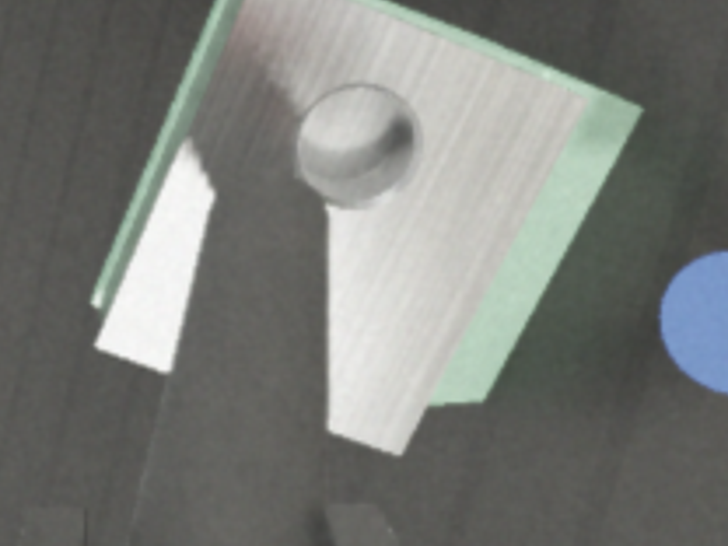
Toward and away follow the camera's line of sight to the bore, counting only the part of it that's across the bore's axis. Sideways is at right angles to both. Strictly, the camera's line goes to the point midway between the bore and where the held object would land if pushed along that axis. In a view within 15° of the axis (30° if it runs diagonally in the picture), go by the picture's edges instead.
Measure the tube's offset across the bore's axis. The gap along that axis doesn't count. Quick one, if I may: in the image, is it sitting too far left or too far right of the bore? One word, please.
left

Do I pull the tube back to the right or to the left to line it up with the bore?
right

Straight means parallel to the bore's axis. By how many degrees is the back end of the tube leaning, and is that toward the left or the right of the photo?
13°, toward the left.

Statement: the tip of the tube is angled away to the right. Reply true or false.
true

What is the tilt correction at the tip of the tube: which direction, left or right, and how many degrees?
Left, 13°

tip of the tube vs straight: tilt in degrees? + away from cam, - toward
-3°
